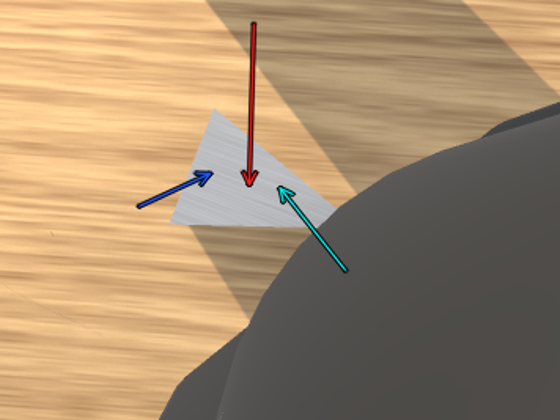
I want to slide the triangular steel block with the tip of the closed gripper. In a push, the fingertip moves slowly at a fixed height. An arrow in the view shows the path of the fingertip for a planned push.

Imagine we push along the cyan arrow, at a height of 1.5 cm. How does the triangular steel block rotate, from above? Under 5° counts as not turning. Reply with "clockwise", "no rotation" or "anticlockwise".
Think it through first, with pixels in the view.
The push goes from [345, 270] to [280, 188].
In the view, it goes mostly up.
The center of mass is at [250, 187].
The push's line passes right of the center of mass.
Pushing up, right of the center of mass, turns it counterclockwise.
Answer: anticlockwise
